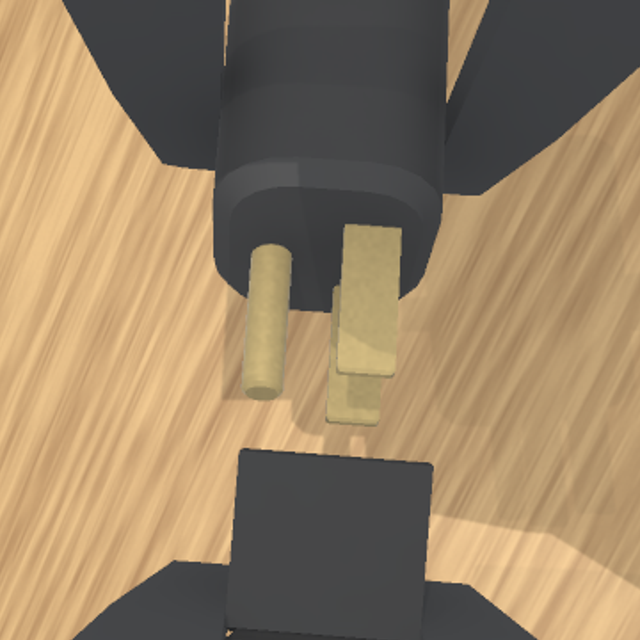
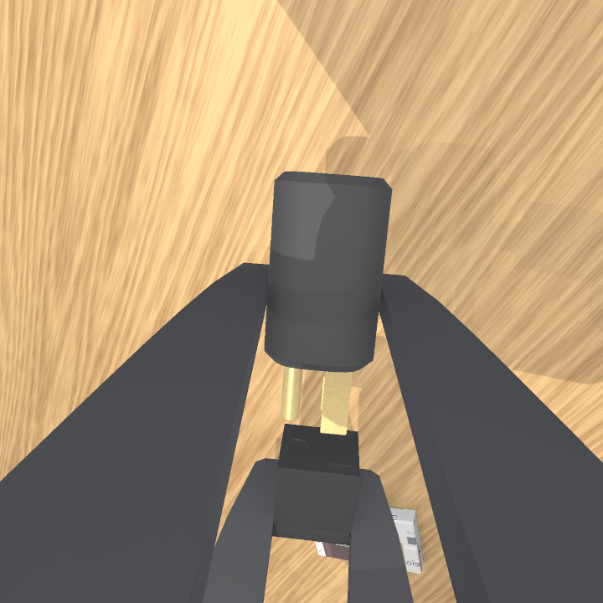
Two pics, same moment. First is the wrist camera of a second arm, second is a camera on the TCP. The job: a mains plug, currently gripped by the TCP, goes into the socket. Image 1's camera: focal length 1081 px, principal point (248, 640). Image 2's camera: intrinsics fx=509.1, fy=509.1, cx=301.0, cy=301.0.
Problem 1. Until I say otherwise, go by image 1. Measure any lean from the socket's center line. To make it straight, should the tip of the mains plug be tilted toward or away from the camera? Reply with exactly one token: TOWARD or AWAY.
AWAY
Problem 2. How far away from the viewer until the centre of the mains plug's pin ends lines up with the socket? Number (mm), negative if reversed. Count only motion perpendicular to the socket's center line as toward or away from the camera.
-0.5
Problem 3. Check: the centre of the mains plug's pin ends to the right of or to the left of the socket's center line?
left
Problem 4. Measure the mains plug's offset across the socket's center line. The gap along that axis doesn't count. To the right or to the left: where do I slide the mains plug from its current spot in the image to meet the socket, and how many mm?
To the right, 2.7 mm
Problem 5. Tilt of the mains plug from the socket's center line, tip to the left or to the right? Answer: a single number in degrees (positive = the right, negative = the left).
1.2
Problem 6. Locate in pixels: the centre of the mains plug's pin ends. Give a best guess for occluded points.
(313, 397)
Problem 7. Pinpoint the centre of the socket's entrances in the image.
(331, 470)
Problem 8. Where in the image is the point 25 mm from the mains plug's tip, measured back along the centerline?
(325, 203)
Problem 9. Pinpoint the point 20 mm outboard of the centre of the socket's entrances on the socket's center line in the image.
(345, 294)
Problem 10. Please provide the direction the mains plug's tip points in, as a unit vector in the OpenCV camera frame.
[-0.07, 0.97, -0.22]
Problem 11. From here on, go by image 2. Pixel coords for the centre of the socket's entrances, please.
(319, 448)
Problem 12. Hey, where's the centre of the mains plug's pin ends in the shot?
(312, 420)
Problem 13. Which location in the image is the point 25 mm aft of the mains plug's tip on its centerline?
(320, 325)
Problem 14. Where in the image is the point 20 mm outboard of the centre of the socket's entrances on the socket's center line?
(327, 383)
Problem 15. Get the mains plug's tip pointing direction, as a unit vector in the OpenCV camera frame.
[-0.07, 0.97, 0.22]
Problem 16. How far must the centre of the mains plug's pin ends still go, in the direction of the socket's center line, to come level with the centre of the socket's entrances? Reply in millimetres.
8.2 mm
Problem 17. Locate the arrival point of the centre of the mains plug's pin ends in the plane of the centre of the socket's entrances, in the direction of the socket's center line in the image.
(310, 445)
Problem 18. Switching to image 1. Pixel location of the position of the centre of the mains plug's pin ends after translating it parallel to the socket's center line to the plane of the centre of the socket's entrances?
(307, 469)
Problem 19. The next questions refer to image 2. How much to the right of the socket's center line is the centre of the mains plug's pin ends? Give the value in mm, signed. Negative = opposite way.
-2.7
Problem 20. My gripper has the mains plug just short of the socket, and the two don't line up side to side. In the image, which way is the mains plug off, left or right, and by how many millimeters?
Left, 2.7 mm
